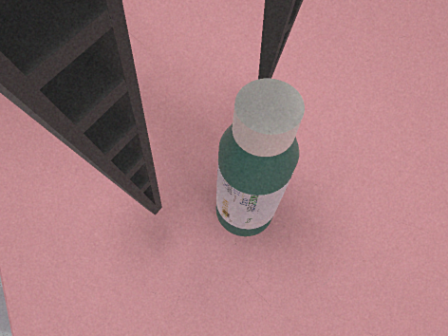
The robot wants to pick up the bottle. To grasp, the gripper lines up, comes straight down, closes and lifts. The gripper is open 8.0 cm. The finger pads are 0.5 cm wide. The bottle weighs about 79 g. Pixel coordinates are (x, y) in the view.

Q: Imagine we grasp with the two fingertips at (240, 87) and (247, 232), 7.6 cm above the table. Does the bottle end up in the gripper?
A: Yes
